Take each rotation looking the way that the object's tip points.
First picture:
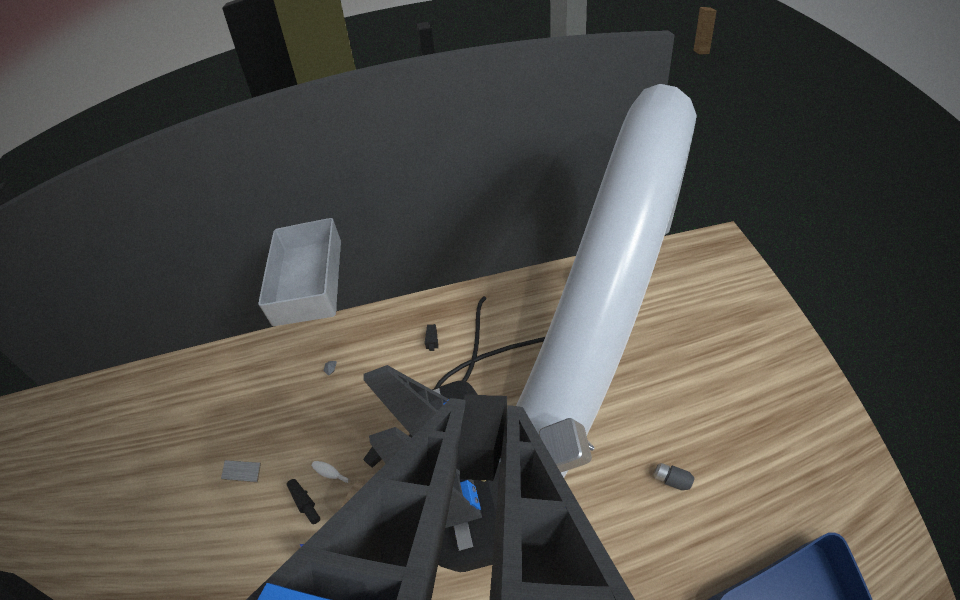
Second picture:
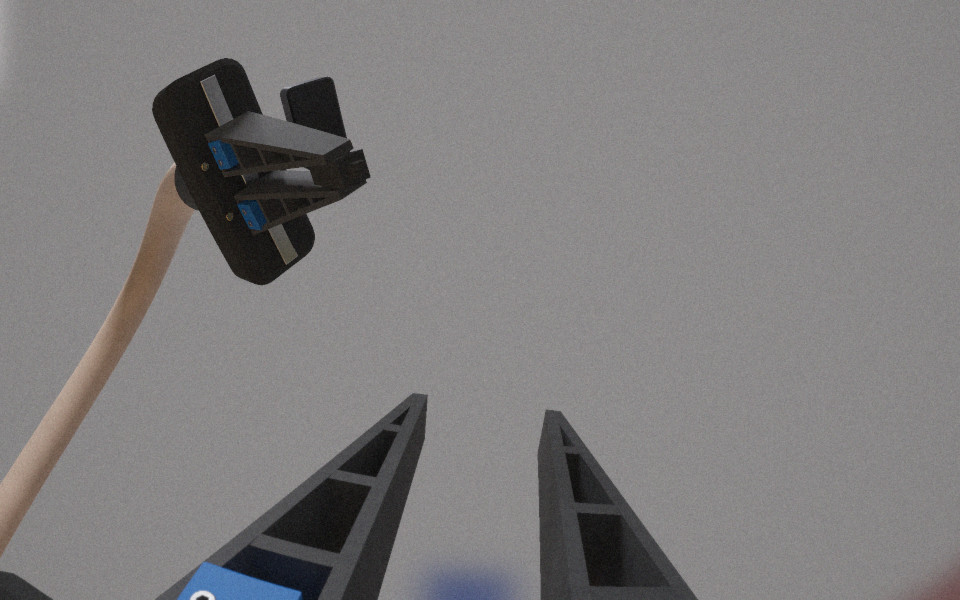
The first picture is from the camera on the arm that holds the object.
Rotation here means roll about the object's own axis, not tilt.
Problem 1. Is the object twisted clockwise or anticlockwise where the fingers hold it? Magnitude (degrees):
6.8° anticlockwise
